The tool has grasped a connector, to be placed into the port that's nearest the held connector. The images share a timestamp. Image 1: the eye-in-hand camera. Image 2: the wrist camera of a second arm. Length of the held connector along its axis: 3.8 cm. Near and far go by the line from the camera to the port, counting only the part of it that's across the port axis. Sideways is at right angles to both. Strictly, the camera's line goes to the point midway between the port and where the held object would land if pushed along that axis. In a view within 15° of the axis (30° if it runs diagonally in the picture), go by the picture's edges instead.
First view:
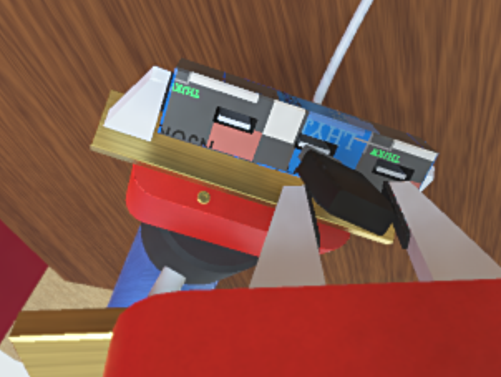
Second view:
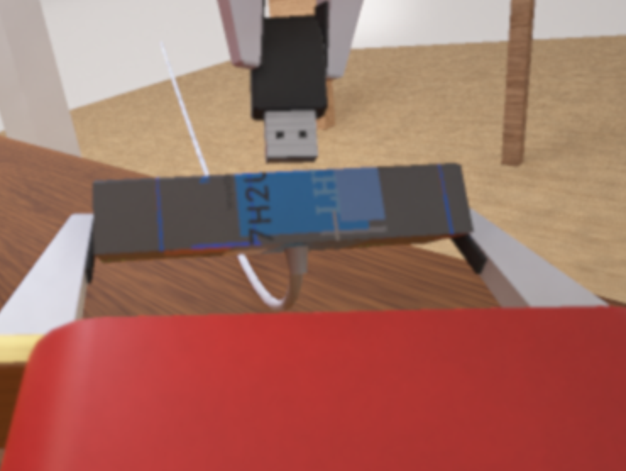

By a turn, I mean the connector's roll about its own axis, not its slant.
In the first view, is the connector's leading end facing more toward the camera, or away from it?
away
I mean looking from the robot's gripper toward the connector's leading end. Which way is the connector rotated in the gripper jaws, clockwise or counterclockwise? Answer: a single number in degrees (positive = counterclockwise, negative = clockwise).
-29
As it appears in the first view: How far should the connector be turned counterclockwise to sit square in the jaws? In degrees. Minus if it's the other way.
29
